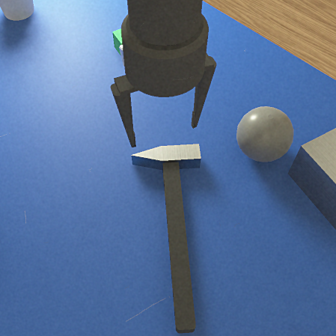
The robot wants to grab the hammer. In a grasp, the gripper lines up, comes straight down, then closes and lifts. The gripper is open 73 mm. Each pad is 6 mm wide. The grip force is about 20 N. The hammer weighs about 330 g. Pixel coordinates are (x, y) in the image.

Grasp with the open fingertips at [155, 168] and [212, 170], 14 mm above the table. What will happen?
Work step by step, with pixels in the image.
Way in: clear.
The fingers overlap it by 4 mm from their tips.
Width at the pads: 20 mm
Once gripped, the pads press on it about 5° from head-on.
Weight: about 330 g
Center of mass: [172, 167], 5 mm horizontally from the middle of where it's gripped
The pads can hold that.
Answer: It's held firmly, and lifts cleanly.
